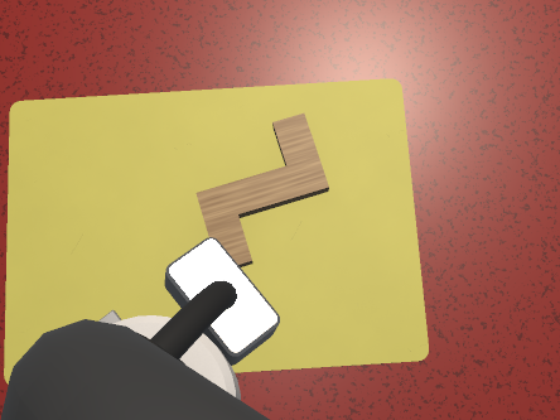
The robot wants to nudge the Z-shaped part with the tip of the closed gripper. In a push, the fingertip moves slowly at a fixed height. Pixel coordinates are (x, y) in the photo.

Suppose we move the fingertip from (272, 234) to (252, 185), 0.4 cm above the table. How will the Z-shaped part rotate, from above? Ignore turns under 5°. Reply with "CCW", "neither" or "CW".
CW
